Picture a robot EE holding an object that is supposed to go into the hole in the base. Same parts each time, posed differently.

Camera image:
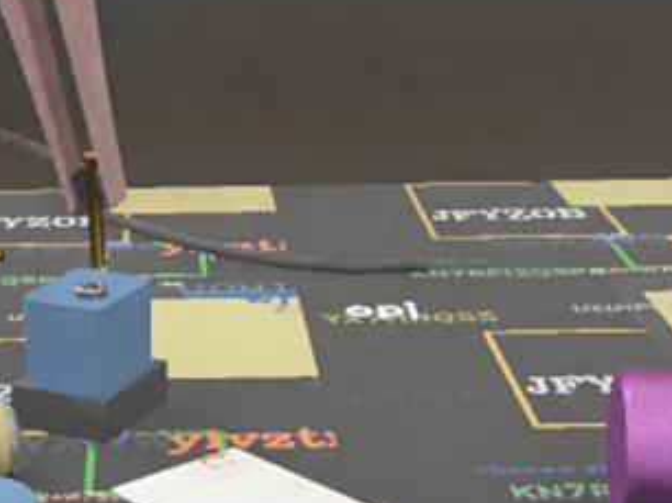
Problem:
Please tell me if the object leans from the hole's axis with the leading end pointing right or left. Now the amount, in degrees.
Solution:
2° right
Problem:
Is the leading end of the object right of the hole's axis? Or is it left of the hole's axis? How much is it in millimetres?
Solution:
2.7 mm right
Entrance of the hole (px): (91, 285)

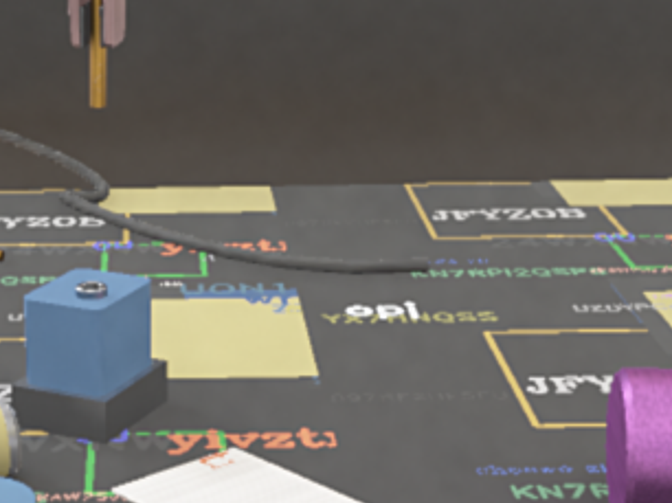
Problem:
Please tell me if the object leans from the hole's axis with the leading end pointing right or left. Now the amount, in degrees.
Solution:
1° left
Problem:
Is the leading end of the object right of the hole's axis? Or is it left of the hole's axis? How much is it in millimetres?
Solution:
4.0 mm right
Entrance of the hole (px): (91, 285)

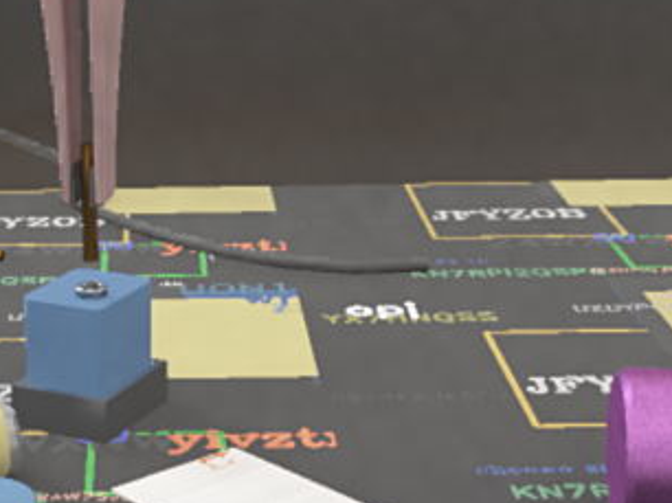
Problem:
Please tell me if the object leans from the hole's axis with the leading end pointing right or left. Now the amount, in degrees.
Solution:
0°
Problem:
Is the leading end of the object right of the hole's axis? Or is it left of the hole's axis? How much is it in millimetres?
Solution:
0.0 mm
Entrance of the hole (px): (91, 285)

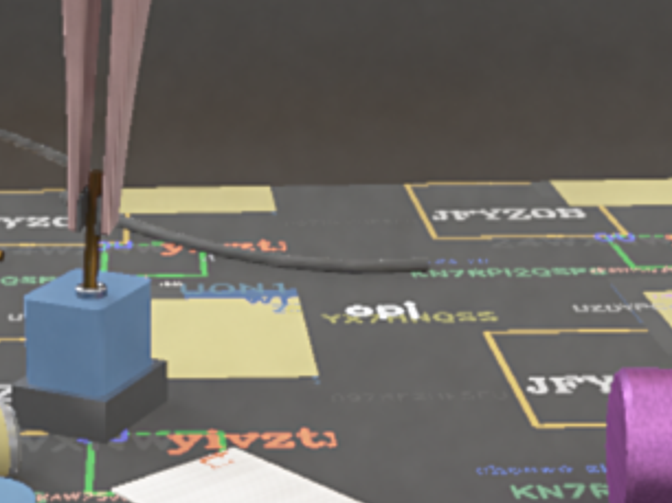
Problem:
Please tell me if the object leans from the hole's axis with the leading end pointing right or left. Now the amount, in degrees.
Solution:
5° left
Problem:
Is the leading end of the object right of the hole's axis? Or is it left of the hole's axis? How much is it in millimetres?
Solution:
0.6 mm left
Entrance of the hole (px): (91, 285)

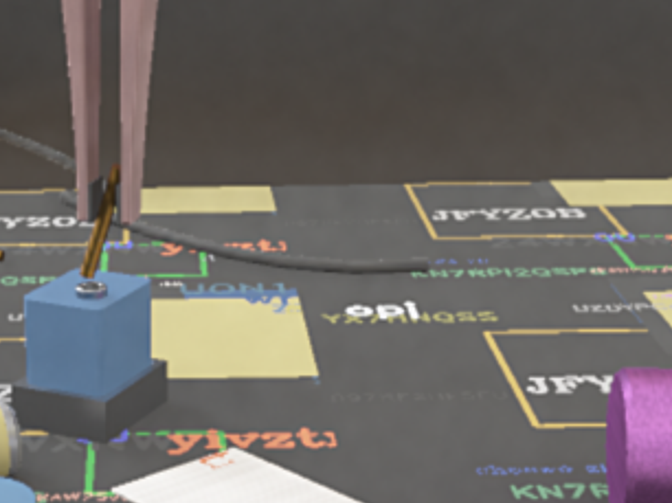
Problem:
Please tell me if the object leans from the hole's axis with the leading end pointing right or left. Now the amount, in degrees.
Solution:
17° left
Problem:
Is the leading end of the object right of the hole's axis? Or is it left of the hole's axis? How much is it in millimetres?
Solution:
1.5 mm left
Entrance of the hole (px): (91, 285)

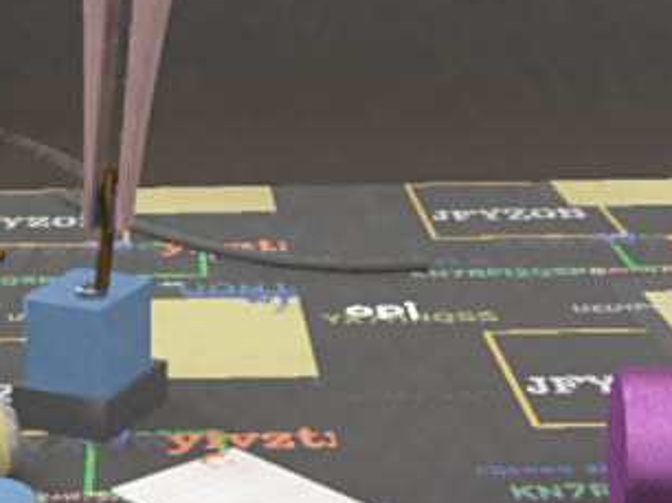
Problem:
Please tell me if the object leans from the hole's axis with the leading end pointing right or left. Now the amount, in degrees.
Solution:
6° left
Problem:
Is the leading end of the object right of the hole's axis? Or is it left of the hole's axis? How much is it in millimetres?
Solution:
3.7 mm right
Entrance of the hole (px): (91, 285)

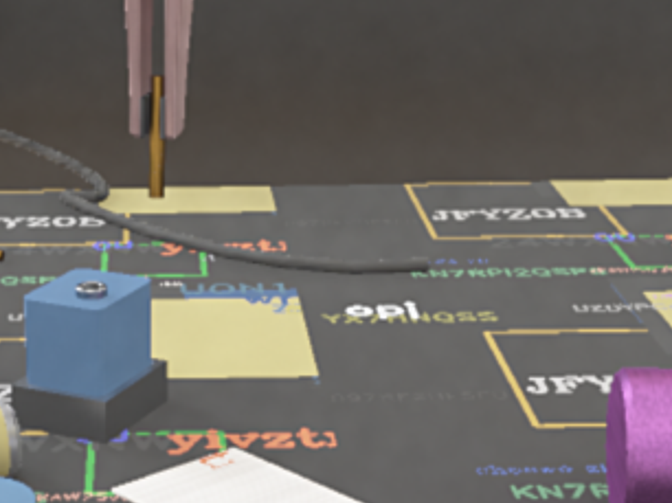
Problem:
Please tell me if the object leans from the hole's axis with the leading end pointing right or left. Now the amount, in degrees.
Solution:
2° left
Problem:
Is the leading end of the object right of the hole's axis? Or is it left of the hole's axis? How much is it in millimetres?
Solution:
23.5 mm right
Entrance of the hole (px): (91, 285)

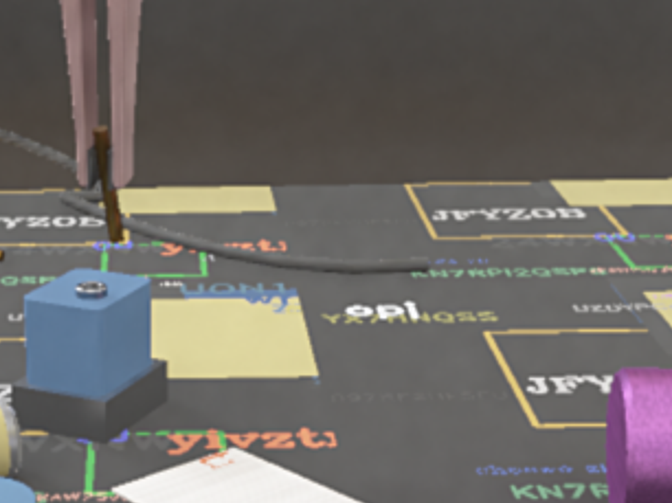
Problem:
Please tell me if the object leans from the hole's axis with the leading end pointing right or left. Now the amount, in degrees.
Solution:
7° right
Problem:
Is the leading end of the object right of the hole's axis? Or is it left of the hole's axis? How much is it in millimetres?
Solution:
9.6 mm right
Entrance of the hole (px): (91, 285)
